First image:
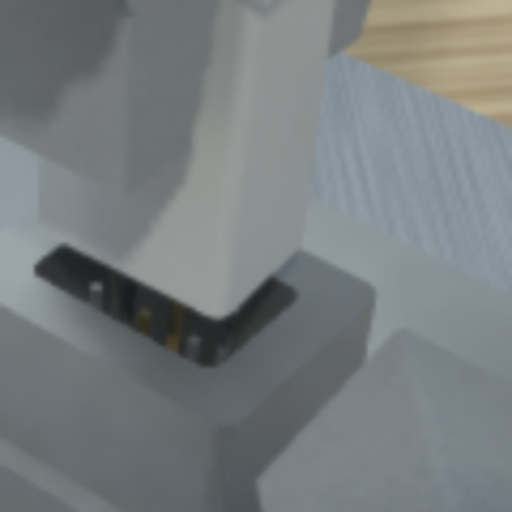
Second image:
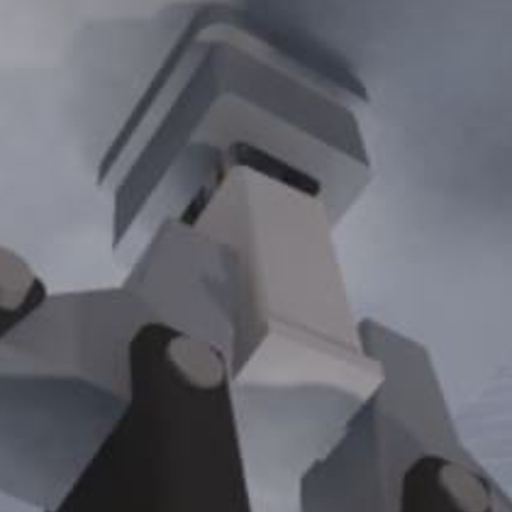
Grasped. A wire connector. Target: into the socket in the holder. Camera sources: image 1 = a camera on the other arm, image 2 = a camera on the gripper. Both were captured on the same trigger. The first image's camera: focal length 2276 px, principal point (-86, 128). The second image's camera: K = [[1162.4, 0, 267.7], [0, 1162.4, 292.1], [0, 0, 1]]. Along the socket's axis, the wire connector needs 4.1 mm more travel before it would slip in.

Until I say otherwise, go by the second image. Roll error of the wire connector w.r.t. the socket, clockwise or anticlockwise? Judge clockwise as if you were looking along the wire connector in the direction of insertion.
anticlockwise
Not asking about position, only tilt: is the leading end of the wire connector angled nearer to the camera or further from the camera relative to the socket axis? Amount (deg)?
1 degree nearer
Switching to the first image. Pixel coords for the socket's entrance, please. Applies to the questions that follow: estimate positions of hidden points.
(164, 281)
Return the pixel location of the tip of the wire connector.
(168, 235)
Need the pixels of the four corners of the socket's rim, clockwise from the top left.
(25, 270), (121, 198), (304, 293), (211, 372)
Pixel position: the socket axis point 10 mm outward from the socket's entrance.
(177, 166)
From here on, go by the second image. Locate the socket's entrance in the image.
(240, 216)
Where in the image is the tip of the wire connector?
(242, 238)
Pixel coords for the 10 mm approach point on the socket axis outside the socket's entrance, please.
(247, 271)
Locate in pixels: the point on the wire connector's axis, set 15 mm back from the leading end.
(258, 330)
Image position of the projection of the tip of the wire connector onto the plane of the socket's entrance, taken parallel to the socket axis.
(240, 217)
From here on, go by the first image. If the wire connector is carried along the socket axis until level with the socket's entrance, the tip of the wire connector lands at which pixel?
(163, 281)
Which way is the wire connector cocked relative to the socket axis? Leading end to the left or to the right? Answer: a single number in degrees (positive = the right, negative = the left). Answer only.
1
